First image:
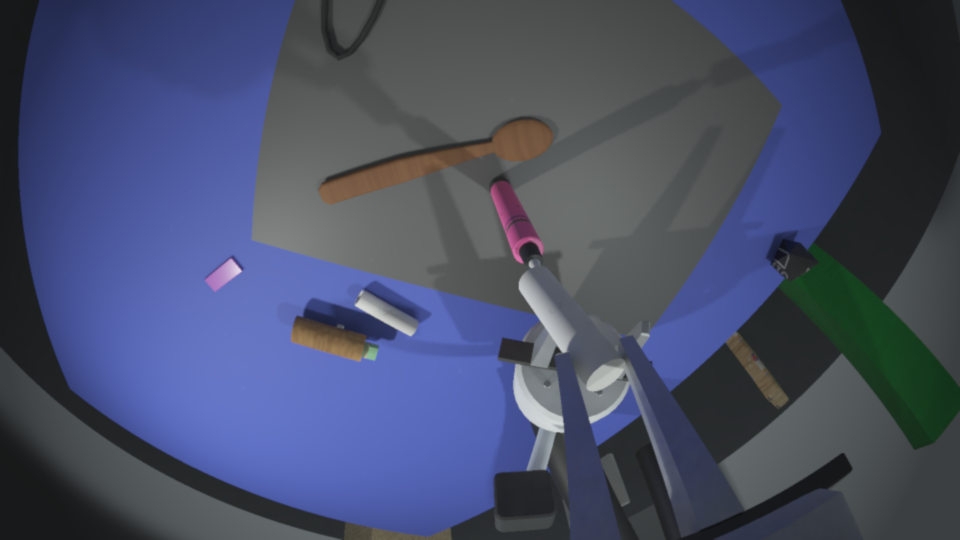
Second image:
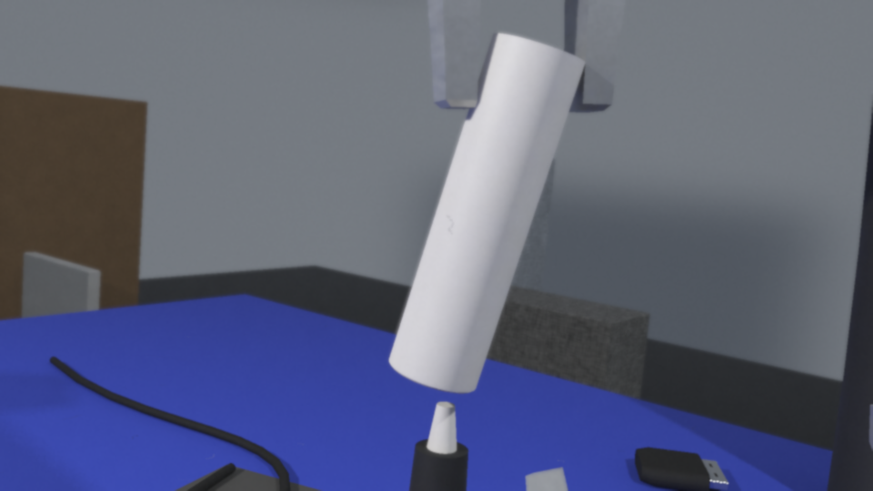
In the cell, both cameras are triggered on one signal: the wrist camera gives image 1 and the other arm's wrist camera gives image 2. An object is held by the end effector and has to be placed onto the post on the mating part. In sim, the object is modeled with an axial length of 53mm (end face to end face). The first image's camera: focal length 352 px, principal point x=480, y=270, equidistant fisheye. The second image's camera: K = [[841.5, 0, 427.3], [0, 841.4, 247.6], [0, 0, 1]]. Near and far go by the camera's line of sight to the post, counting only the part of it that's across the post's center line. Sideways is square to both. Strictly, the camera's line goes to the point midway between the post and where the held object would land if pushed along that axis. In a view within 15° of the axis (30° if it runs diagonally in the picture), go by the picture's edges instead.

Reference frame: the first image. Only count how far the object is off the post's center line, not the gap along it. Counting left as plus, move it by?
-3 mm
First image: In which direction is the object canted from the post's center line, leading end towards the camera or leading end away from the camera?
Towards
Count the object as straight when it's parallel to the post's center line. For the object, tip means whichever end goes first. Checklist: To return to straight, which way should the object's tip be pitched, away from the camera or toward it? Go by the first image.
The tip should be pitched 6° away from the camera.
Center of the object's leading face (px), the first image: x=534, y=280
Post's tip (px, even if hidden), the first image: x=538, y=272
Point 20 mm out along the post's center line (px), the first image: x=550, y=301
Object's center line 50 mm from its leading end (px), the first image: x=601, y=368
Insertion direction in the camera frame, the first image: [-0.10, -0.54, 0.84]
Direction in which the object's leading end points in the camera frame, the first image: [-0.31, -0.53, 0.79]
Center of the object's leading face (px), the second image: x=432, y=374
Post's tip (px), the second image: x=445, y=404
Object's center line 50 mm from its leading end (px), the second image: x=532, y=68
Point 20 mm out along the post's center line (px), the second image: x=457, y=281
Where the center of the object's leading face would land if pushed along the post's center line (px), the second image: x=429, y=404
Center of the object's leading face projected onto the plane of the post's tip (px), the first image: x=532, y=274
